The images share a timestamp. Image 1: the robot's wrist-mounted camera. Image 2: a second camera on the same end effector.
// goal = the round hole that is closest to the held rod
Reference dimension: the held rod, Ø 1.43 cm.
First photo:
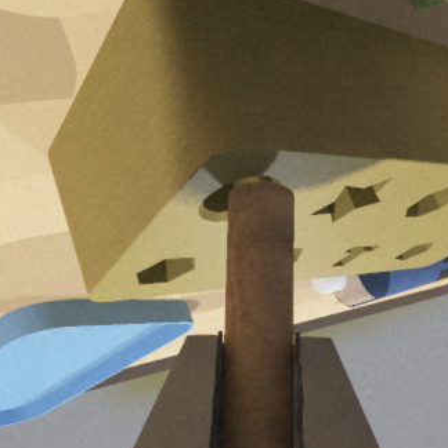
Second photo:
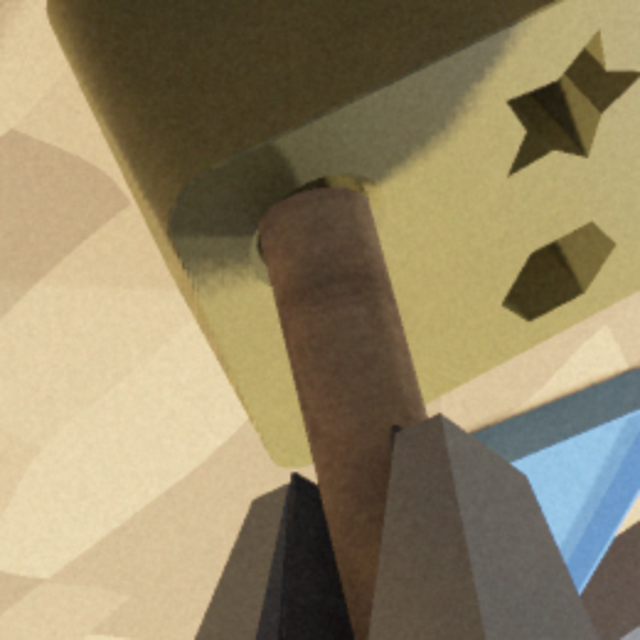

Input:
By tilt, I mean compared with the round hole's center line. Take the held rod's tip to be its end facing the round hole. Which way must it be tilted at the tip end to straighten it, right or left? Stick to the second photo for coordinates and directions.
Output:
left
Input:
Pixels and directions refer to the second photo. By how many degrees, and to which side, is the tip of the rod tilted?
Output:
17° to the right
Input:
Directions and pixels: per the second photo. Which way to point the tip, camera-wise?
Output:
Away from the camera.
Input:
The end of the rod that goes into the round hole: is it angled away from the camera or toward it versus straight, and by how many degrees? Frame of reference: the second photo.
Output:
Toward the camera, 10°
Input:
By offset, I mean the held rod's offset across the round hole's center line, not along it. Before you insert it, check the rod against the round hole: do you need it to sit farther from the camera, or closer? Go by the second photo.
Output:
Farther
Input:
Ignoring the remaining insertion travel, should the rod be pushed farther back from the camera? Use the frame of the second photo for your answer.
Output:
Yes.
